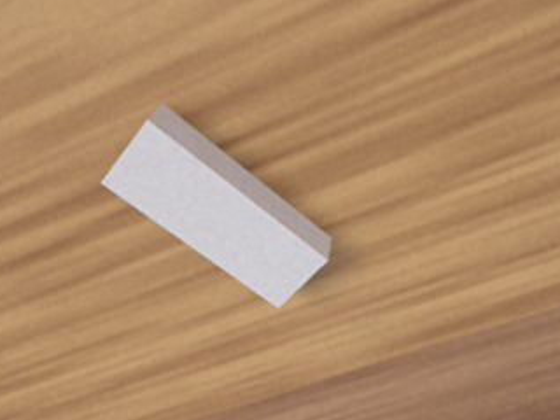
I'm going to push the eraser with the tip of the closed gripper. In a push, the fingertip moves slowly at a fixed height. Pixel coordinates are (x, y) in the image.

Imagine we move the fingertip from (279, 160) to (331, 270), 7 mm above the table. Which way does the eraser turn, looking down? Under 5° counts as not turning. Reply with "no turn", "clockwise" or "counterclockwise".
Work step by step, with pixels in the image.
In the image, it goes mostly down.
The center of mass is at (224, 212).
The push's line passes right of the center of mass.
Pushing down, right of the center of mass, turns it clockwise.
Answer: clockwise
